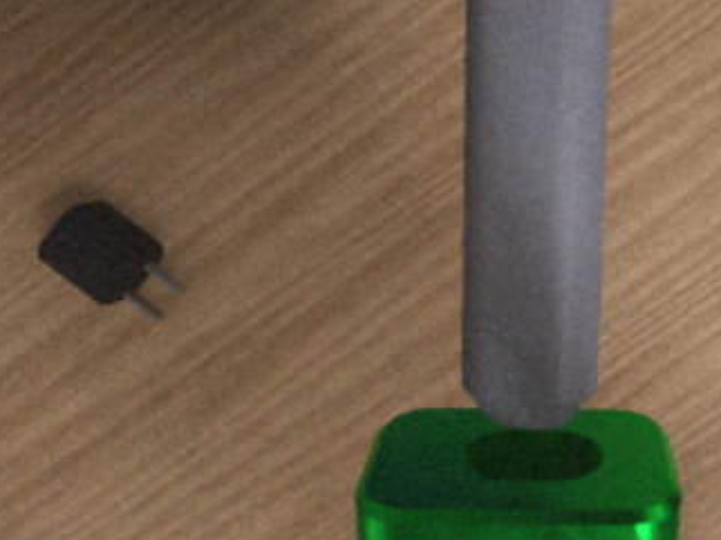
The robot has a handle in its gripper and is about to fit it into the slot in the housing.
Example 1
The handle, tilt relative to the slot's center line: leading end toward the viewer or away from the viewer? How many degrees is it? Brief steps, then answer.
If it were straight, the handle would be seen about 62° from end-on
It's seen about 66° from end-on
Its rear end leans 66 - 62 = 4° away from the viewer, so its leading end points toward the viewer
Answer: toward, 4 degrees

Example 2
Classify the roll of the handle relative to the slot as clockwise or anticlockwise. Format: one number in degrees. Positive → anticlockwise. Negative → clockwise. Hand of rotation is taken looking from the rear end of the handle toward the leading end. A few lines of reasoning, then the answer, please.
Across its leading end, its midline runs from [488, 412] to [568, 420]
Matched to the slot, that would run from [487, 416] to [569, 417]
So it's rolled about 12° clockwise
Answer: -12

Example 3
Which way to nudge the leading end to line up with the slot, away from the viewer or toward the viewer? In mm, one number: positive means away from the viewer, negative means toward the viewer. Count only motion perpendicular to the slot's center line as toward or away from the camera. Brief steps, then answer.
Leading end at [528, 416], slot at [533, 454]
Gap along the axis ≈ 6.4 mm
Pushed straight in, it lands at [527, 465]
Its miss has a component of 11.2 px toward the viewer
Scale that way ≈ 4.37 px/mm
Offset = 11.2 / 4.37 = 2.6 mm
Answer: 2.6
